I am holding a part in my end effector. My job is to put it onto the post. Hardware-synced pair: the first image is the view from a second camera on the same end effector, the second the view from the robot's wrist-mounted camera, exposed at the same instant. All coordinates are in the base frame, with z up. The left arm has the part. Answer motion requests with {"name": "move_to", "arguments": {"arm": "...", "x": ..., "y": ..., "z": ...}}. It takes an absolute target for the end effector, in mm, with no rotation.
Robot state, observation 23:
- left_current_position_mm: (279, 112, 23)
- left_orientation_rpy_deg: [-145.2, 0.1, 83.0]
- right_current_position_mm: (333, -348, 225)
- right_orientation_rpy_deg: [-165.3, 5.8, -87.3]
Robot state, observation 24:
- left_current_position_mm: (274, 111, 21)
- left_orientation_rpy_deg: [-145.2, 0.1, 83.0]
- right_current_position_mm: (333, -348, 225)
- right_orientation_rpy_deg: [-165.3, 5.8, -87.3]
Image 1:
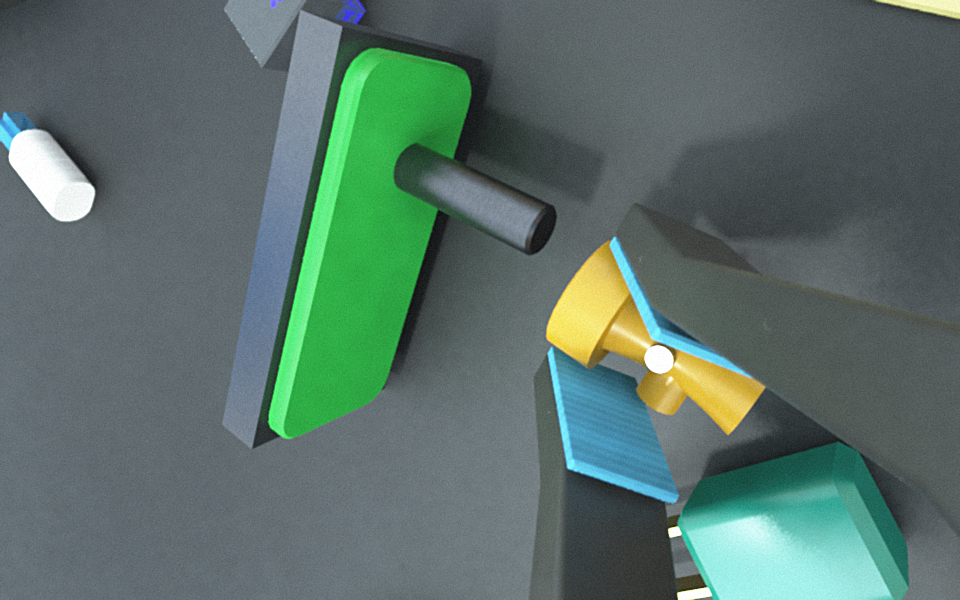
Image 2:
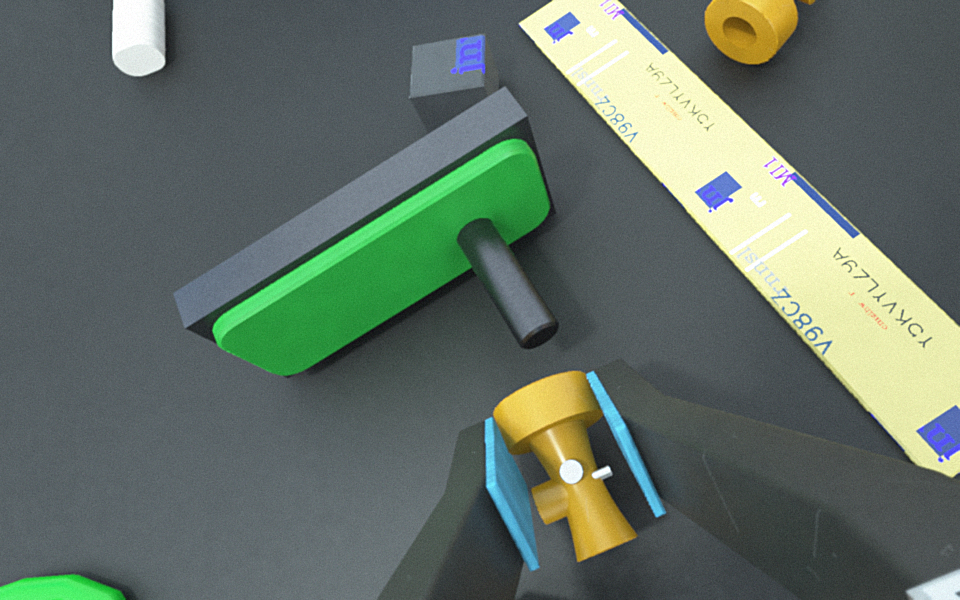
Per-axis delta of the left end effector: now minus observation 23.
(-5, -1, -2)

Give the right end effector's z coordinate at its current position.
225

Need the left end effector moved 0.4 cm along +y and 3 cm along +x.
{"name": "move_to", "arguments": {"arm": "left", "x": 304, "y": 115, "z": 21}}
